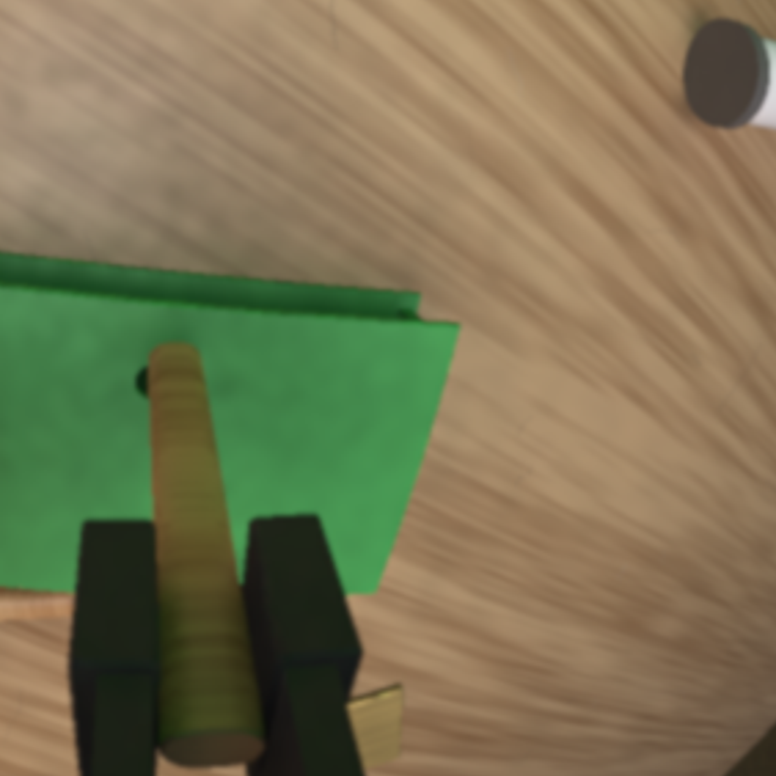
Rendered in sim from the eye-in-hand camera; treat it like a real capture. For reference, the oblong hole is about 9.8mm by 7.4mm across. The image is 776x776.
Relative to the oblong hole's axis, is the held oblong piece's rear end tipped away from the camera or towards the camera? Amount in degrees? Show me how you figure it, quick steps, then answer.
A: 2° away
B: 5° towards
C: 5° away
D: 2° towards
If it were straight, the held oblong piece would be seen about 25° from end-on
It's seen about 27° from end-on
Its rear end leans 27 - 25 = 2° away from the camera, so its leading end points towards the camera
Final answer: A
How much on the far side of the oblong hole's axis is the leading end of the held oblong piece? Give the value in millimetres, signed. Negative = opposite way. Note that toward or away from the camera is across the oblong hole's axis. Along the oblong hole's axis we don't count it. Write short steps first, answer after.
Leading end at [174, 359], oblong hole at [160, 382]
Gap along the axis ≈ 3.5 mm
Pushed straight in, it lands at [172, 351]
Its miss has a component of 26.7 px towards the camera
Scale that way ≈ 4.87 px/mm
Offset = 26.7 / 4.87 = 5.5 mm
Final answer: -5.5
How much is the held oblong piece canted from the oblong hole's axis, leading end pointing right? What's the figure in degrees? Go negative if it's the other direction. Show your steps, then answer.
Leading end at [174, 359]
50 mm back along its center line: [193, 548]
If it were straight, that would be at [226, 530]
The difference has a component of 36.3 px left
At about 8.55 px/mm, that's 36.3 / 8.55 = 4.2 mm
Its rear end leans asin(4.2 / 50) = 5° that way, so its leading end points right
Final answer: +5
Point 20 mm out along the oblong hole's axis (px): [173, 436]
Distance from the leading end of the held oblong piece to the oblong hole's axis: 6.5 mm
